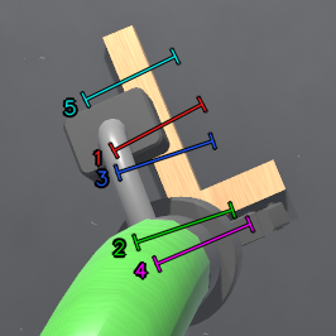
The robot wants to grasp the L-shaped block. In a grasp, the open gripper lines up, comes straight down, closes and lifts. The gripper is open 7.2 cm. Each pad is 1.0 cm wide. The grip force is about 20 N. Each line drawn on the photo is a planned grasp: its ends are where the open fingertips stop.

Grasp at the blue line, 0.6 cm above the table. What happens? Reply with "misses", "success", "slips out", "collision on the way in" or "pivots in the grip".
success
